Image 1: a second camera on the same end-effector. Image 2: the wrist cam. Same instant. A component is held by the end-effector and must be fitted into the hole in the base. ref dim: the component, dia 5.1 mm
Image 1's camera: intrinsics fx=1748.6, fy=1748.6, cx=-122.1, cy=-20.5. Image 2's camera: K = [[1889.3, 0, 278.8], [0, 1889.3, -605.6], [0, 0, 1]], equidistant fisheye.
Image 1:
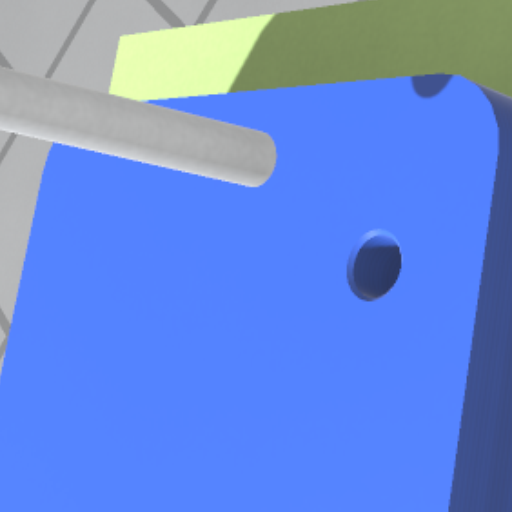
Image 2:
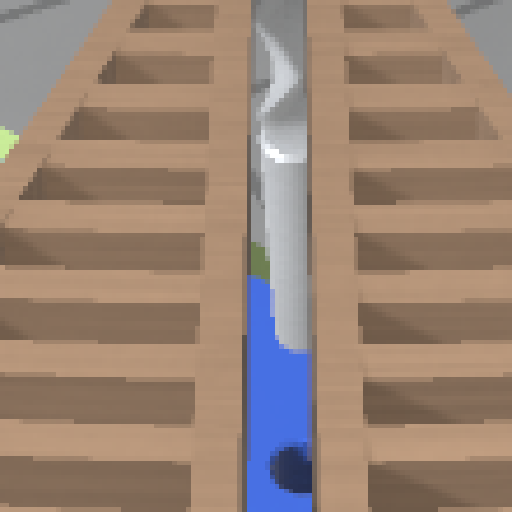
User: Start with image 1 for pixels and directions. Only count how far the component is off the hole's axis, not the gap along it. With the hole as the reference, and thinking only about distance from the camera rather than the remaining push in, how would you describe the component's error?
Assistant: Further from the camera than the target
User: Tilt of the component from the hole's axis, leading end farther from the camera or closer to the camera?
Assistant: farther
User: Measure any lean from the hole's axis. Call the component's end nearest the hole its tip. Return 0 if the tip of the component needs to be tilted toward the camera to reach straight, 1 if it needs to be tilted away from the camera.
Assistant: 0
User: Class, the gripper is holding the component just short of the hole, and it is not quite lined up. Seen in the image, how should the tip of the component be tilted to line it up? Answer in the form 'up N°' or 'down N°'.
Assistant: down 5°
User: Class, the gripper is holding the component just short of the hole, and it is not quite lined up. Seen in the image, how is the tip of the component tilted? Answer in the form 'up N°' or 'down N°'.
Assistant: up 5°
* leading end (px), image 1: (260, 160)
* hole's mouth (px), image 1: (373, 264)
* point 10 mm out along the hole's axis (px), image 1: (291, 236)
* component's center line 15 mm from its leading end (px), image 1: (130, 129)
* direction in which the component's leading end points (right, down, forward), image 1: [0.85, 0.23, 0.48]
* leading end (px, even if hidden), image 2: (302, 331)
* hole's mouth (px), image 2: (304, 466)
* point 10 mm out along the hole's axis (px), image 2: (304, 408)
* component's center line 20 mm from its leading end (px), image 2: (295, 213)
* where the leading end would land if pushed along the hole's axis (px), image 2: (303, 401)
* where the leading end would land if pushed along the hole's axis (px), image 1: (354, 194)
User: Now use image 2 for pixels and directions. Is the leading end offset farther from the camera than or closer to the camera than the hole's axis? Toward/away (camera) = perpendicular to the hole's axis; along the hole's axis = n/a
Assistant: farther
